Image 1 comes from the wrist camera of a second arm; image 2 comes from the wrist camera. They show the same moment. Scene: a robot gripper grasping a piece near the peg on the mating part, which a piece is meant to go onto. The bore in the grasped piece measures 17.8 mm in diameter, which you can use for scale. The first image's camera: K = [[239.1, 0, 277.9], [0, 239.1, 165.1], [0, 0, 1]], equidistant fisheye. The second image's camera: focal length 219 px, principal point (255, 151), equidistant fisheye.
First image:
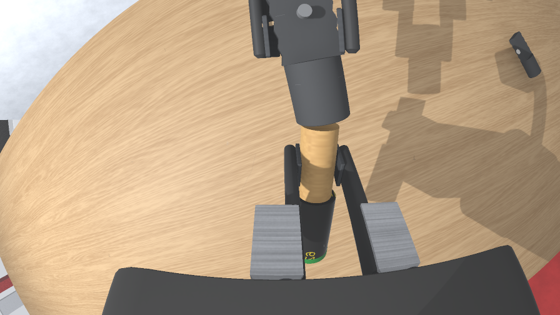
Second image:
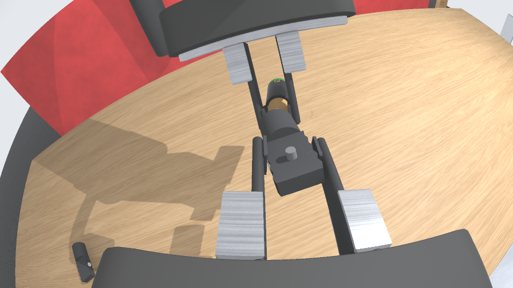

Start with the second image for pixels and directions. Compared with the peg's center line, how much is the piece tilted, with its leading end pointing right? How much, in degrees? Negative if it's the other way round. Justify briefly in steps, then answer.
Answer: Leading end at (276, 124)
50 mm back along its center line: (298, 175)
If it were straight, that would be at (274, 178)
The difference has a component of 24.4 px right
At about 2.13 px/mm, that's 24.4 / 2.13 = 11.5 mm
Its back end leans asin(11.5 / 50) = 13° that way, so its leading end points left
=> -13
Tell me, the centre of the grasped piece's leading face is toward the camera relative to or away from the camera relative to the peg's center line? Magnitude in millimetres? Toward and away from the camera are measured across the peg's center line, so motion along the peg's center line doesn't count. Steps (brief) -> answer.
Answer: The second image: leading end at (276, 124), peg at (278, 130)
The first image: leading end at (323, 117), peg at (320, 124)
Let g be the gap along the axis, d the offset away from the second image's camera, and s the offset to the right in the second image
s ≈ -1.5 mm
In the second image it looks -4.1 mm out along the axis: 0.53 g + 0.85 d + 0.01 s = -4.1
In the first image it looks 3.2 mm out along the axis: 0.95 g + 0.3 d + 0.01 s = 3.2
Solving: g = 6.1 mm, d = -8.6 mm
=> toward, 8.6 mm
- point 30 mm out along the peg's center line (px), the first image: (323, 57)
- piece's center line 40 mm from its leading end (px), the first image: (302, 19)
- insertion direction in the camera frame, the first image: [0.00, 0.89, 0.46]
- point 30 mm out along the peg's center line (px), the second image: (277, 157)
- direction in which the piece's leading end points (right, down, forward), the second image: [-0.13, -0.58, 0.81]
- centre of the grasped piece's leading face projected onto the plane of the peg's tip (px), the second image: (276, 119)
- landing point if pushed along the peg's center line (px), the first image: (322, 131)
